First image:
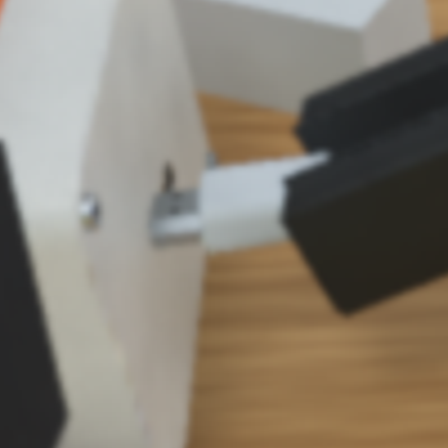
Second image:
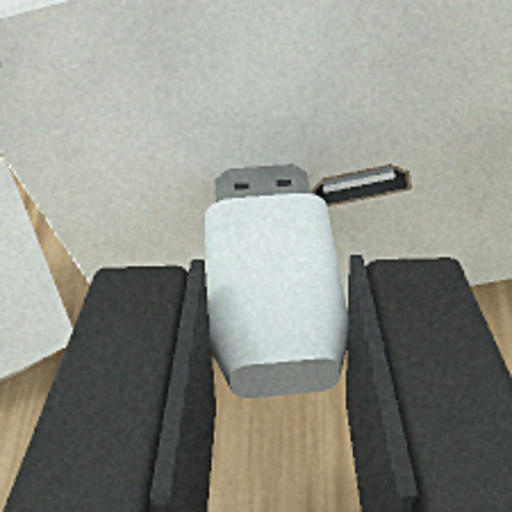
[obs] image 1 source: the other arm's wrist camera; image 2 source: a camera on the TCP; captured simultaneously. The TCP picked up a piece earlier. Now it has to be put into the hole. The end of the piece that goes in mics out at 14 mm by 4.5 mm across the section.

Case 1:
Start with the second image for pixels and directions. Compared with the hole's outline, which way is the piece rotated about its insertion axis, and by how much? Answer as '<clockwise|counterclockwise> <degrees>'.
clockwise 12.5
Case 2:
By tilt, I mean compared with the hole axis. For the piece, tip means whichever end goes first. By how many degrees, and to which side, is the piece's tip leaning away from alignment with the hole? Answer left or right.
2.6 degrees, left
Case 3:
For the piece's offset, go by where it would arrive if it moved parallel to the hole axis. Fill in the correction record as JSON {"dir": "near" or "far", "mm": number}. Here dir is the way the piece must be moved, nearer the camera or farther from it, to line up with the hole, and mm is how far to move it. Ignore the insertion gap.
{"dir": "far", "mm": 4.8}
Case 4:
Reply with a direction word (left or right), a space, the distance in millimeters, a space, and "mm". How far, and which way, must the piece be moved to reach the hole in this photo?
right 14.8 mm
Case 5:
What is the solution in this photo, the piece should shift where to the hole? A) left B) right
B
